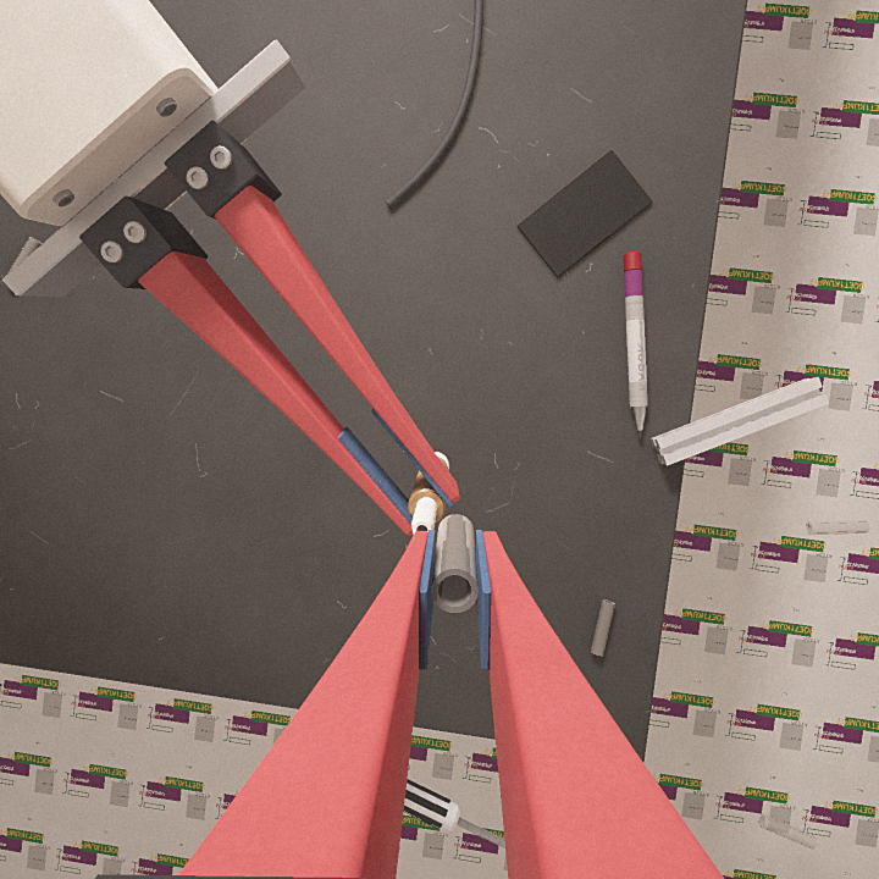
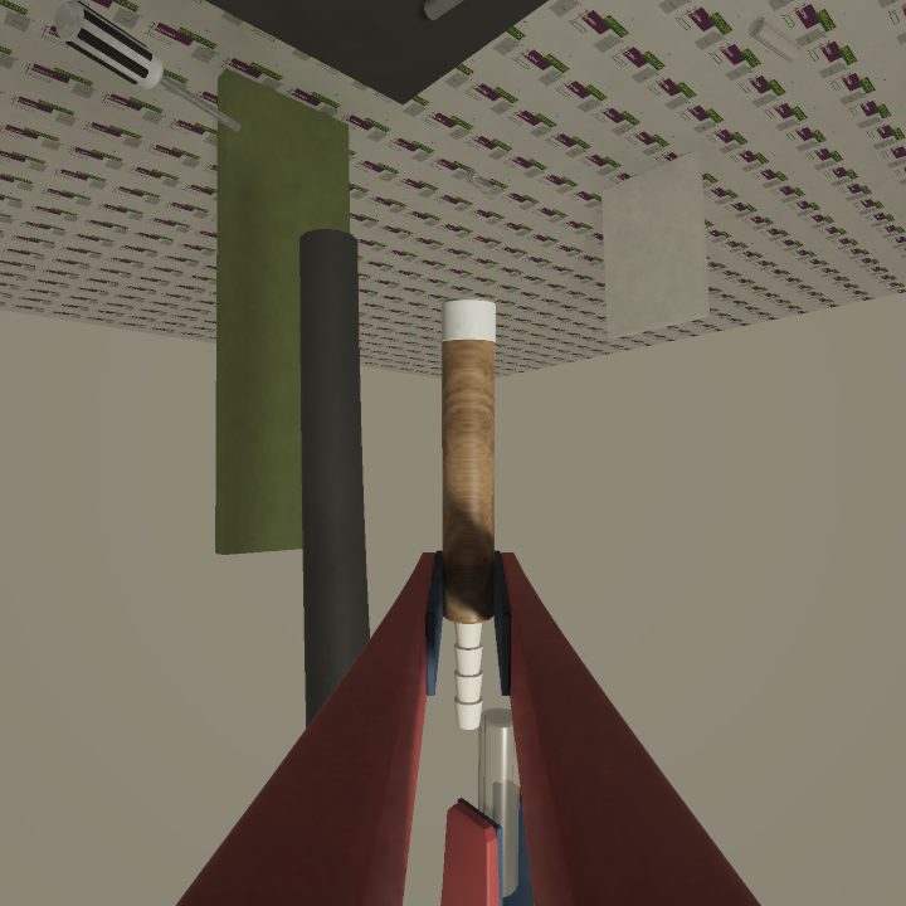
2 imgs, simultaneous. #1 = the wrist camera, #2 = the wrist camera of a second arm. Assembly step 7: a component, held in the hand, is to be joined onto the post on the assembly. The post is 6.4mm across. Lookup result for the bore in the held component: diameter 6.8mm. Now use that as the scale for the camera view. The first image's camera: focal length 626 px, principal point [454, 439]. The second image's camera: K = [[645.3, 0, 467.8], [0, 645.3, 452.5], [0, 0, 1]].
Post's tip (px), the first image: [422, 530]
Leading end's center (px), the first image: [456, 531]
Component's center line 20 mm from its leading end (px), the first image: [455, 557]
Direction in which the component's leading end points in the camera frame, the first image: [0.01, -0.16, 0.99]
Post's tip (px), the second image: [468, 724]
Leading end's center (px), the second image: [499, 716]
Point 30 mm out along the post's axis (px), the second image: [468, 855]
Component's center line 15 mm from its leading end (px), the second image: [498, 779]
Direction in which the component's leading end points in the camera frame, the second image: [0.01, -1.00, -0.06]
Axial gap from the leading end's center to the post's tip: 0.9 mm
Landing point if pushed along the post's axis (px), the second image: [499, 712]
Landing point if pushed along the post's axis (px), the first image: [456, 530]

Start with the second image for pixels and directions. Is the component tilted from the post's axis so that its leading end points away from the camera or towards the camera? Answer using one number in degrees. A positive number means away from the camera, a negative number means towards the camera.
-1

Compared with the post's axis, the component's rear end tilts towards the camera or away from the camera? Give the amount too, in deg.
1° away

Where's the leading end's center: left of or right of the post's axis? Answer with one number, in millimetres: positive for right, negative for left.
7.0

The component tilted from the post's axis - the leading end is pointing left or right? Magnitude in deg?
1° right

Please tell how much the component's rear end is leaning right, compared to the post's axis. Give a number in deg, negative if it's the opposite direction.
-1

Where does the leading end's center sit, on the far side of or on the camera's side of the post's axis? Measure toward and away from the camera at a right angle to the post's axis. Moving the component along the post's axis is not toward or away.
Far side

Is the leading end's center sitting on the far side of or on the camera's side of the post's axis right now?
Far side

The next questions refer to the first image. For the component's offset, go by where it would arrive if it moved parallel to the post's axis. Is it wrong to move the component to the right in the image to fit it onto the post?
Yes

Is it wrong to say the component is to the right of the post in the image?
No

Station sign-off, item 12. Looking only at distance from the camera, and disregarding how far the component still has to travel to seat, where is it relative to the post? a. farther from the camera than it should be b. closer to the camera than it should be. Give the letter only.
b

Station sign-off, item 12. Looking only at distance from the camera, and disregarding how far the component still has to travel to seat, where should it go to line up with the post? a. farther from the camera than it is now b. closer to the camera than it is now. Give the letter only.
a
